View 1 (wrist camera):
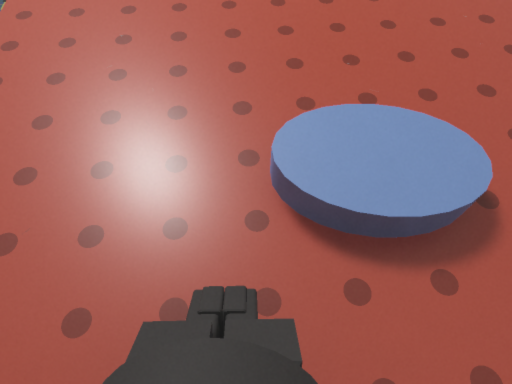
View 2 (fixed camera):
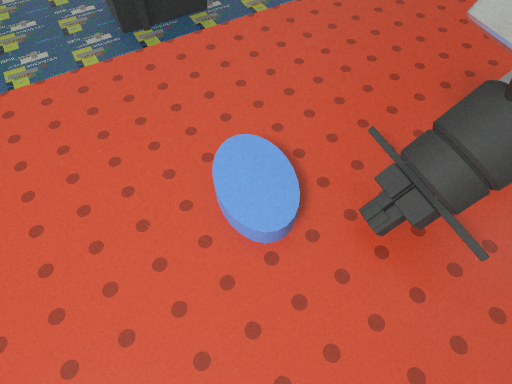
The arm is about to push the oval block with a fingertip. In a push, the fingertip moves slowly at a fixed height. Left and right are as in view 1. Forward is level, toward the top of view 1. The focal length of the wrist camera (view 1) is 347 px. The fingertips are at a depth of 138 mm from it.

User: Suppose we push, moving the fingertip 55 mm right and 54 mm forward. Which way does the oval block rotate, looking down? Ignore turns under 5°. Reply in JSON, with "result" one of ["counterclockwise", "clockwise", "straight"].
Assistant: {"result": "straight"}
